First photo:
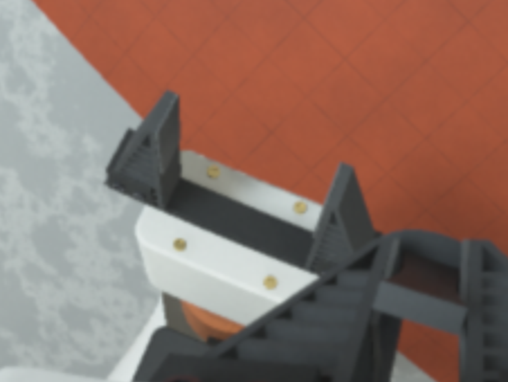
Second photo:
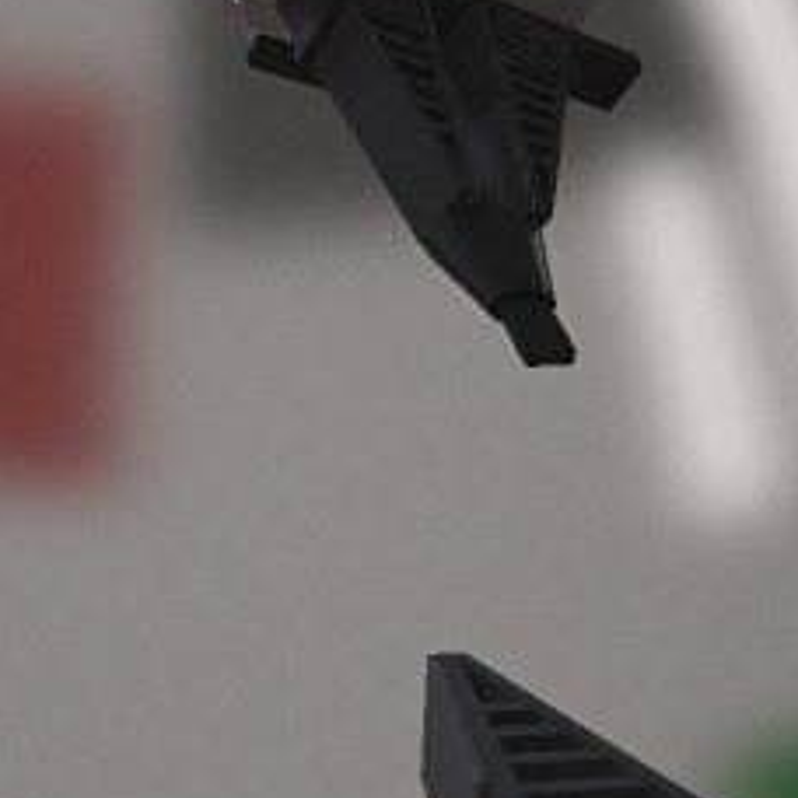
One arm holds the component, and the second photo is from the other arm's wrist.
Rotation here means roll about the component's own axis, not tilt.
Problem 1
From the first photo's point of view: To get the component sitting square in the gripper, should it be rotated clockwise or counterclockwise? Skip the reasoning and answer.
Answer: Counterclockwise

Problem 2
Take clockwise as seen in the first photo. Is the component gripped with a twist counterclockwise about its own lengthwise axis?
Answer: No
